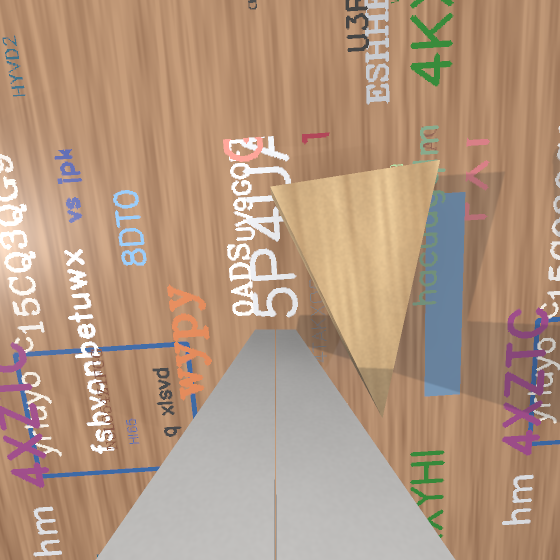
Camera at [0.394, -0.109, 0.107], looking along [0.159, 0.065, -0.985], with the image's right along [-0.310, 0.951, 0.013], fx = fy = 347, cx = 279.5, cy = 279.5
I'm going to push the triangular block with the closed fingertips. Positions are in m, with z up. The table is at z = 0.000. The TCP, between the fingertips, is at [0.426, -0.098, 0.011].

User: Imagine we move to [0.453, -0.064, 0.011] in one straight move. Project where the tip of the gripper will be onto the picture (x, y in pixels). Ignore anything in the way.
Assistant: [355, 452]

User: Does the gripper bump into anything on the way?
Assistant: No

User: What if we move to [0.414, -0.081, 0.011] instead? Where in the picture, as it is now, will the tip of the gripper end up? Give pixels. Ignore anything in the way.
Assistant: [348, 318]
